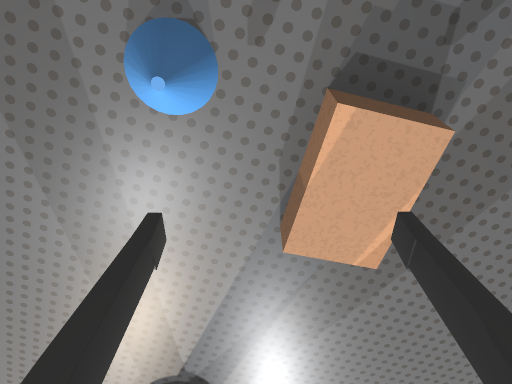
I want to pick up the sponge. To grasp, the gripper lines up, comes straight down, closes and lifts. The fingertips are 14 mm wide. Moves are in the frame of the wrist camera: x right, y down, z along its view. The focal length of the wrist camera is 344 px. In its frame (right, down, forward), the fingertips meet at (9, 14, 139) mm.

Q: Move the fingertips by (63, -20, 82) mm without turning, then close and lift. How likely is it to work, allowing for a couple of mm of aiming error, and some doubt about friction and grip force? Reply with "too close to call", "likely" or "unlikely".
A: too close to call
